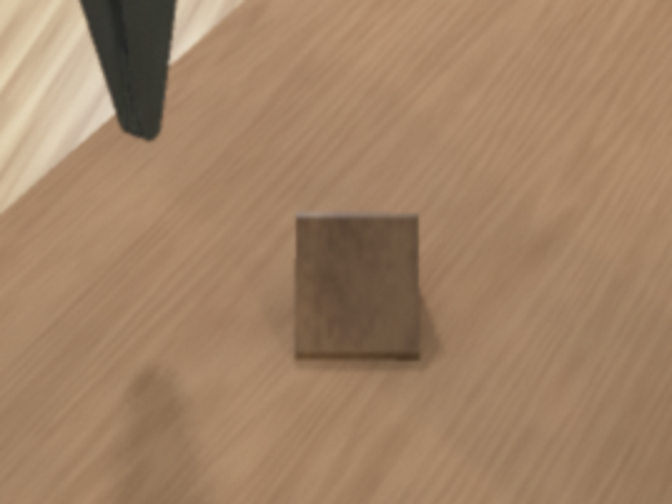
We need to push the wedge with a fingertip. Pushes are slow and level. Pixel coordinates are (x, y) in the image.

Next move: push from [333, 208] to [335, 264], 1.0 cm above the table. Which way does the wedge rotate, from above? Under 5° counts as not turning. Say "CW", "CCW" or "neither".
CCW
